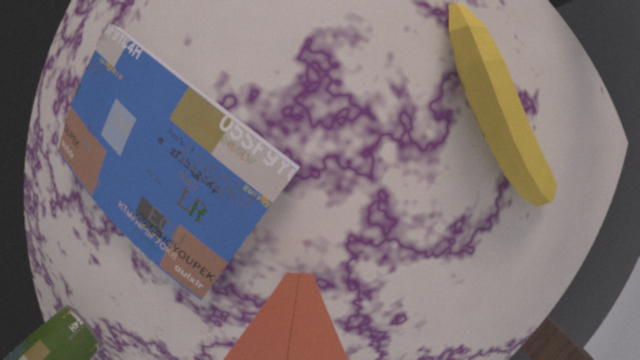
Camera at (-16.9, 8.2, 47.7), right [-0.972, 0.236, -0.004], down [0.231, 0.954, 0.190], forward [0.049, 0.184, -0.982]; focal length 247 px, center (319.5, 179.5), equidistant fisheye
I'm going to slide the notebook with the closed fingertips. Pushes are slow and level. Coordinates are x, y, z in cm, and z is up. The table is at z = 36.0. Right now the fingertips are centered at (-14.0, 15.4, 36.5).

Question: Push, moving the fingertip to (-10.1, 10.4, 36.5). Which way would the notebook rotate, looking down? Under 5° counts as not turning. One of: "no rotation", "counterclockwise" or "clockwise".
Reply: no rotation
